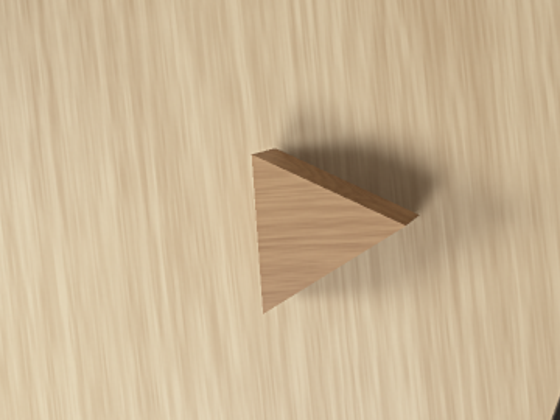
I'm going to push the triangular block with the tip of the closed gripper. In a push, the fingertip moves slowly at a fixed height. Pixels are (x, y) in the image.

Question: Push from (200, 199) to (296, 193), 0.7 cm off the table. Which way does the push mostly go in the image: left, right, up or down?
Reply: right

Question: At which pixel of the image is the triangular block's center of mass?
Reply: (317, 225)

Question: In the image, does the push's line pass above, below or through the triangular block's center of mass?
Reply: Above it

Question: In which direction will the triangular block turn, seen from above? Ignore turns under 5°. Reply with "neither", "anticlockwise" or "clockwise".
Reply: clockwise
